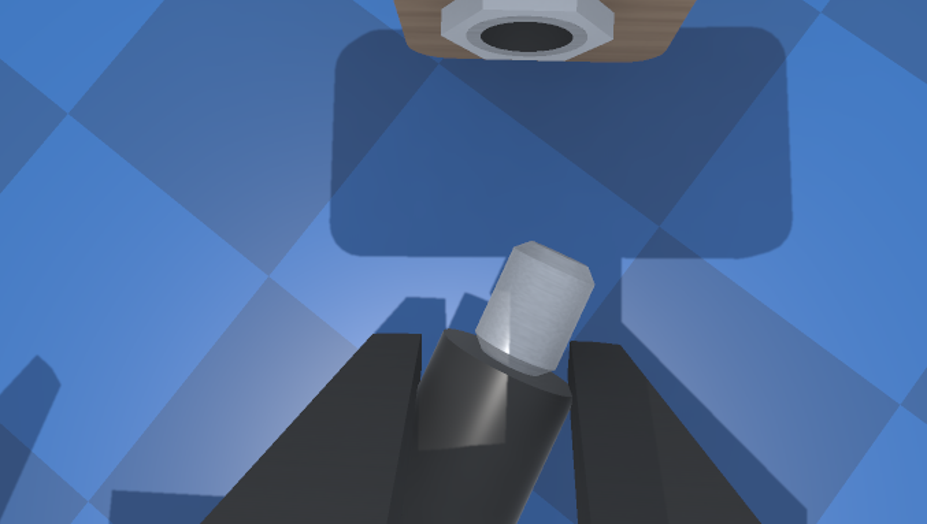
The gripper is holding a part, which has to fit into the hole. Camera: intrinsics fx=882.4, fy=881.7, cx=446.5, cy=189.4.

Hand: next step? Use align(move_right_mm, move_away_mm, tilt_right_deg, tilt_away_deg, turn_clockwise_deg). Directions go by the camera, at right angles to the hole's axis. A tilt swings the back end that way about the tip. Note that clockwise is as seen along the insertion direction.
align(-4.6, -3.4, 23, -8, 0)

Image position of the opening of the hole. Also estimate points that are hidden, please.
(526, 37)

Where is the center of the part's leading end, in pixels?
(559, 253)

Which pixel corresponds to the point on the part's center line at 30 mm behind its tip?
(452, 484)

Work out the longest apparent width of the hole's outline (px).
92 px

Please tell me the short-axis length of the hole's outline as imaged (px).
30 px

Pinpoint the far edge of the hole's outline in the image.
(527, 51)

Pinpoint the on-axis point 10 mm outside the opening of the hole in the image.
(524, 119)

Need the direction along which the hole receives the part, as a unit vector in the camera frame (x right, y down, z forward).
[0.04, -0.99, 0.16]

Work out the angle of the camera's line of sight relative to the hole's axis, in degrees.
71.0 degrees

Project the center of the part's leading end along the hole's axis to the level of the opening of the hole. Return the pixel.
(564, 46)

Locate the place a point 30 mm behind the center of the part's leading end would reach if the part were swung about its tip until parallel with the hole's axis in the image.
(553, 520)
